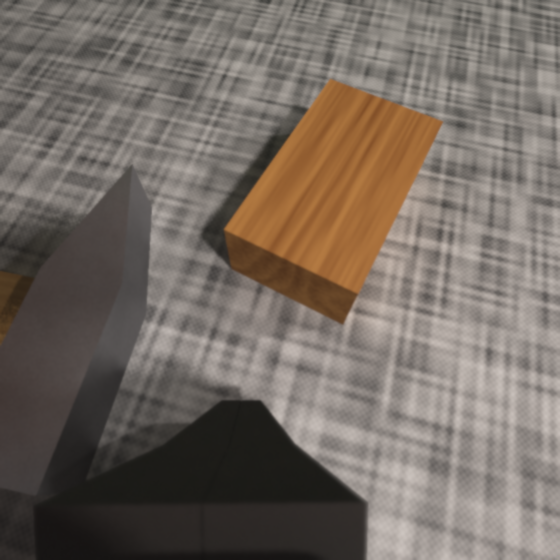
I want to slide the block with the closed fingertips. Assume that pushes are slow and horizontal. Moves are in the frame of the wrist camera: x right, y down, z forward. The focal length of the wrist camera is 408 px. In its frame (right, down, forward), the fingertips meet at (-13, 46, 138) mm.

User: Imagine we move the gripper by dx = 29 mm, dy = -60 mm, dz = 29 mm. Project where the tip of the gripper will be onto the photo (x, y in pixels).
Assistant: (318, 245)

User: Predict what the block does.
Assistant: It slides along with almost no turn.

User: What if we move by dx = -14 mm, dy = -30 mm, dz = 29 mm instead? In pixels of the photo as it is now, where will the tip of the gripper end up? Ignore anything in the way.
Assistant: (214, 317)
